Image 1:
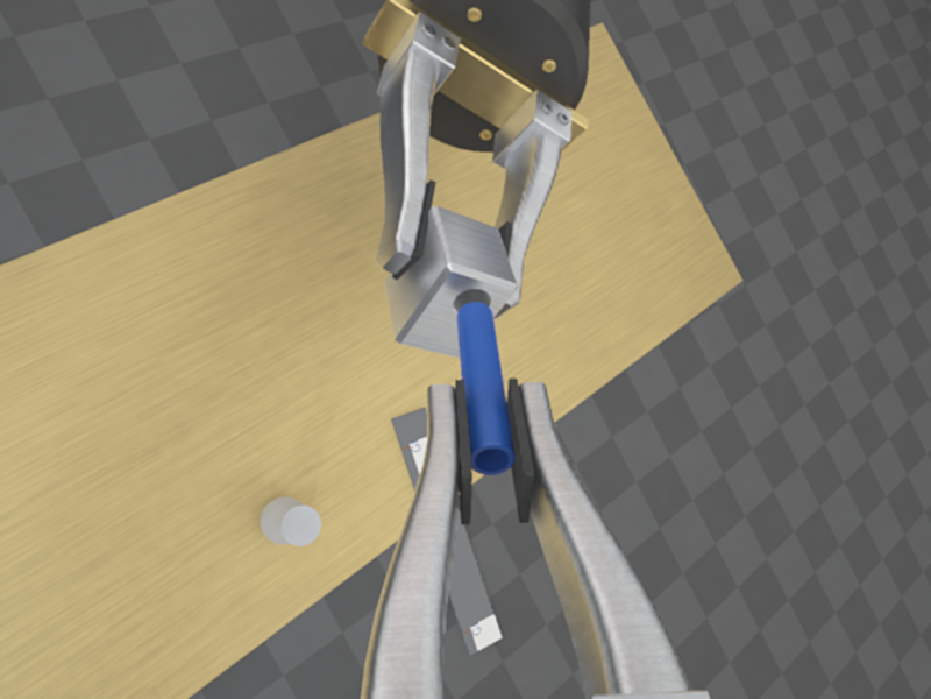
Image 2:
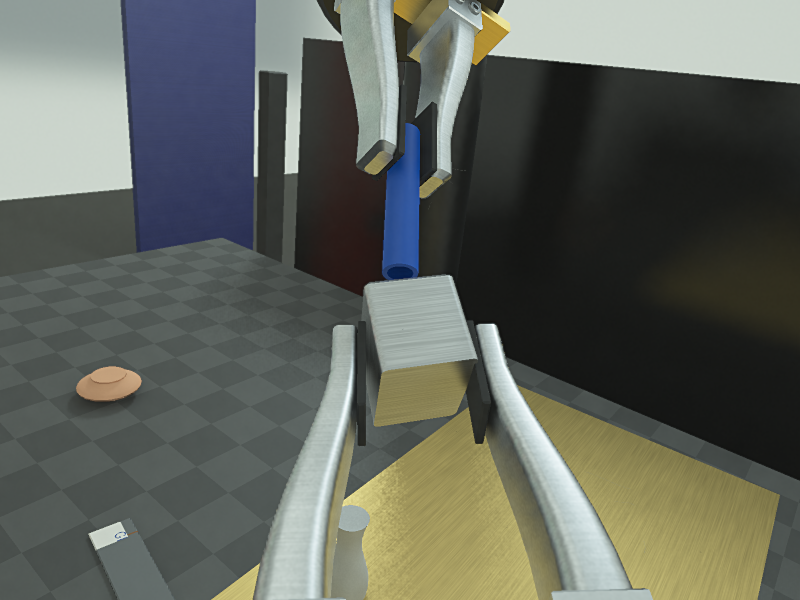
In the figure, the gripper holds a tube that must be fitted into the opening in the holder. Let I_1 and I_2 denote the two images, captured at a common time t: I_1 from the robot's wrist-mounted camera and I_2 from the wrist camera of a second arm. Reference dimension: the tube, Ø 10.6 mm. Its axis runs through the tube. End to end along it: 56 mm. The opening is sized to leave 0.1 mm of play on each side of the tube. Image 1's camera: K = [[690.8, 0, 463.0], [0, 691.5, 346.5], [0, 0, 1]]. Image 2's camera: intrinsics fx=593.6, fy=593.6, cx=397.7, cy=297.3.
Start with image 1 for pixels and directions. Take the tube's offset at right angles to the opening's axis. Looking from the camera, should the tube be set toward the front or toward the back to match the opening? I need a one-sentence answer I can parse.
It should be set toward the back.

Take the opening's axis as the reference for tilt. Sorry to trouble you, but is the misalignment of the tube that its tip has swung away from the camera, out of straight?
Yes

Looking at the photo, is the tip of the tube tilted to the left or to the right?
To the right.

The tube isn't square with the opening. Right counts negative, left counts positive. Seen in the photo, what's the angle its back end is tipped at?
5°
